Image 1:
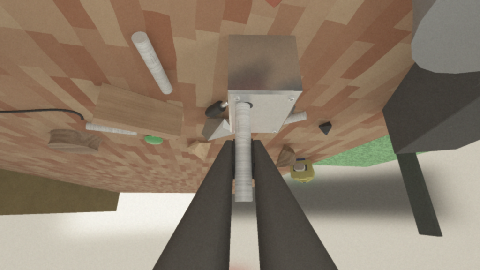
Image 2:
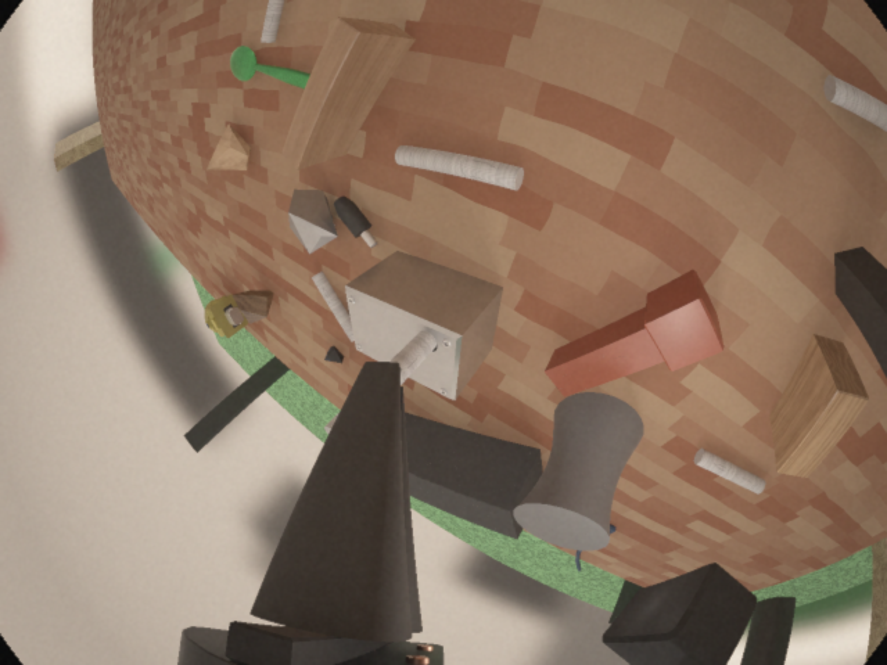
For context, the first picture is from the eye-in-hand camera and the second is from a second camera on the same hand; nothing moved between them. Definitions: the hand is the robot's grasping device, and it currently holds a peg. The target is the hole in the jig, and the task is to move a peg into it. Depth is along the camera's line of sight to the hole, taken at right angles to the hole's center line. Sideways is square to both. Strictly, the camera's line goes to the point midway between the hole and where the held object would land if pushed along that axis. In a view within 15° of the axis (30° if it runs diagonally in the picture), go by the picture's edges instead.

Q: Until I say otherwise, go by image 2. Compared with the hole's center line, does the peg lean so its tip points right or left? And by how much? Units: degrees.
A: 0°

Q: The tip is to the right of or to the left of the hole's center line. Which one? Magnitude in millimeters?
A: Left, 1.1 mm

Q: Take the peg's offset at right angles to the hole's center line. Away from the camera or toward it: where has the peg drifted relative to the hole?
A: Toward it

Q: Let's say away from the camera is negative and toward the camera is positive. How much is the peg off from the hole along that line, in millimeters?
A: +1.4 mm
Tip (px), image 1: [242, 106]
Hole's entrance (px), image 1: [245, 105]
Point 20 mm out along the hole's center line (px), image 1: [245, 134]
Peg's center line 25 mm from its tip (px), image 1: [243, 142]
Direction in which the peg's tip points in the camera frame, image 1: [-0.01, -0.94, 0.35]
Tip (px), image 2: [427, 339]
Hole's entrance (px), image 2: [427, 342]
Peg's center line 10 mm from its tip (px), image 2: [413, 353]
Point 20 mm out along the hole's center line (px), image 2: [400, 371]
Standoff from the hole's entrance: 0.2 mm
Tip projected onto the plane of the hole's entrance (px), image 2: [427, 339]
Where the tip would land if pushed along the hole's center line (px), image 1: [242, 106]
